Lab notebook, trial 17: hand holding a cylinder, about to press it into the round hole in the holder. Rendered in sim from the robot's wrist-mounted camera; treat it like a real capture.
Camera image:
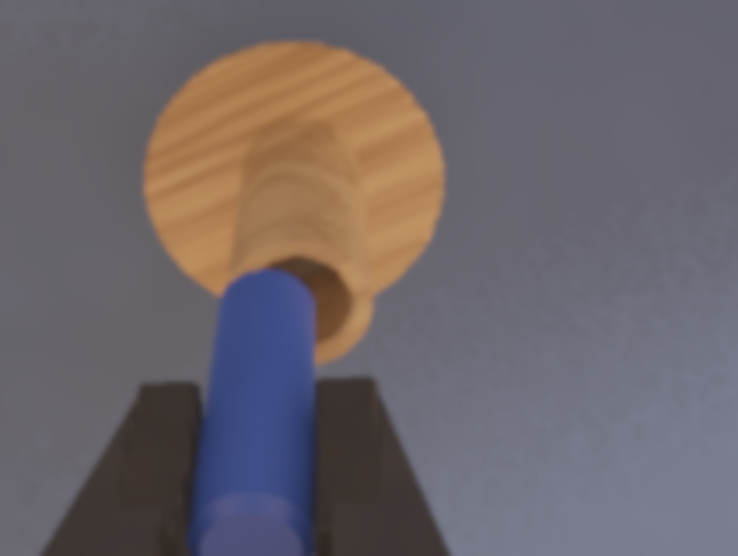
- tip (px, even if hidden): [267, 305]
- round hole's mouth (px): [298, 305]
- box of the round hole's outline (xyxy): [246, 259, 351, 349]
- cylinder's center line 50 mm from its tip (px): [253, 524]
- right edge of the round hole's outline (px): [350, 307]
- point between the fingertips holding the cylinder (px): [260, 419]
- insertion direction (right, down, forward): [0.00, -0.51, 0.86]
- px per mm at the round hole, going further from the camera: 5.3
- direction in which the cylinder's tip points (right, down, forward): [0.00, -0.51, 0.86]
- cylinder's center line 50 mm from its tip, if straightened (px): [251, 524]
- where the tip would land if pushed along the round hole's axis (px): [267, 292]
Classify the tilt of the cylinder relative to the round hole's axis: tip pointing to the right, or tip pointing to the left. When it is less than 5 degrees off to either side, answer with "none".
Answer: none
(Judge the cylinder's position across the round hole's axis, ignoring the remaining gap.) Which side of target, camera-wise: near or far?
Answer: Near.
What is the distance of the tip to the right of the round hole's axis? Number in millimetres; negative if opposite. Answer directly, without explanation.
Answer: -5.0
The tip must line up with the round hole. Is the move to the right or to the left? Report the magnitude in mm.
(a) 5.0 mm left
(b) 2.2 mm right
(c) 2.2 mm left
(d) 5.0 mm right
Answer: d
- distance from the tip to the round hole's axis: 5.4 mm
